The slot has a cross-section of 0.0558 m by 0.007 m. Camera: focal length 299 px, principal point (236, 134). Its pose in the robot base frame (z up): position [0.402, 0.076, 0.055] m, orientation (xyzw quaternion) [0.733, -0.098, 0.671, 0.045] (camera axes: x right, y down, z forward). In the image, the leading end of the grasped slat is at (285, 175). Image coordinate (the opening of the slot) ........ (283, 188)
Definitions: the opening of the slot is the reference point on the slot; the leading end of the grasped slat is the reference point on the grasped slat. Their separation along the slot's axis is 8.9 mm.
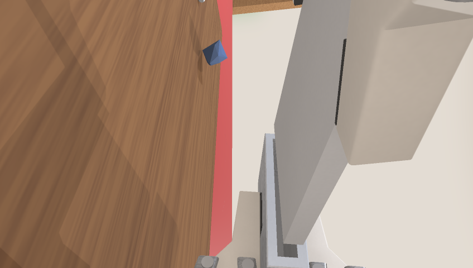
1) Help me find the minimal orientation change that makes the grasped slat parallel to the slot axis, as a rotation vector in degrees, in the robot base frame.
[-2, -2, 0]

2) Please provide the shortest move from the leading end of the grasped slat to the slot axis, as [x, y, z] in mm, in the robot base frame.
[0.0, -0.1, 0.3]

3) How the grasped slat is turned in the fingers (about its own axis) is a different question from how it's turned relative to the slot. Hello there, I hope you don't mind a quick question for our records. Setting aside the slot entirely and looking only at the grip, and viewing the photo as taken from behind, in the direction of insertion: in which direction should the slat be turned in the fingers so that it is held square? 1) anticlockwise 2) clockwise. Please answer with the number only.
1

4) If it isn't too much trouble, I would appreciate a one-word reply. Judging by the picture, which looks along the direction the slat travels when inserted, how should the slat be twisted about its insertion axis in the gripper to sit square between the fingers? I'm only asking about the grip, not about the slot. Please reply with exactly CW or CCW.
CCW

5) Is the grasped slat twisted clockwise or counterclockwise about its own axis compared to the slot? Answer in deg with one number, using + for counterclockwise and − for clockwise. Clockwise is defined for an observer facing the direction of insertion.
1.3
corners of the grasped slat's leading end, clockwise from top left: (273, 125), (287, 126), (302, 245), (283, 243)
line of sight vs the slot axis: 35.9°
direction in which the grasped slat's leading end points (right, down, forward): [-0.08, 0.70, 0.71]
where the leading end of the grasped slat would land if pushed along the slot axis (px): (282, 188)
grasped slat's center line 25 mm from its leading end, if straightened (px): (297, 128)
